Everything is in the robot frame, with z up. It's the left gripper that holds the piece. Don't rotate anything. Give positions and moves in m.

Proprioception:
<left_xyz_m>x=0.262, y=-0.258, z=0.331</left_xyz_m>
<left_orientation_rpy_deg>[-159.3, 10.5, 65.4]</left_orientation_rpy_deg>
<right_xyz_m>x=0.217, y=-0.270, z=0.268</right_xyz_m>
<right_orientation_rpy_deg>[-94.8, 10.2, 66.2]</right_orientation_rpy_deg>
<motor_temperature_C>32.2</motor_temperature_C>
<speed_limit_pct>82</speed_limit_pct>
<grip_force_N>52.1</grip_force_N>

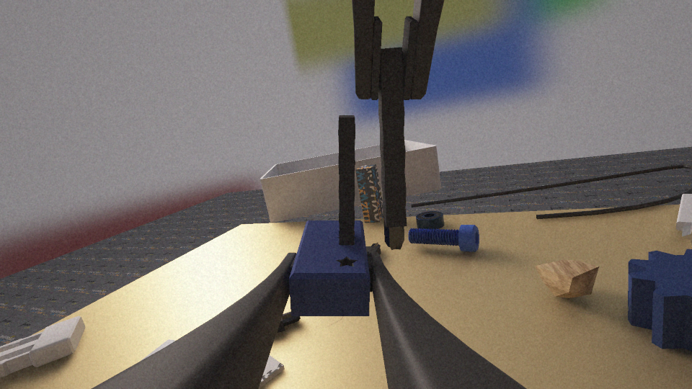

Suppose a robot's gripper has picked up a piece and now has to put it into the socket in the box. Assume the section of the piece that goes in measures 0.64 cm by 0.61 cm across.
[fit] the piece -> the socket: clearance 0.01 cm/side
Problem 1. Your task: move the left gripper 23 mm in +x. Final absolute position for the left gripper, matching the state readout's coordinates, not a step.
x=0.285, y=-0.258, z=0.331
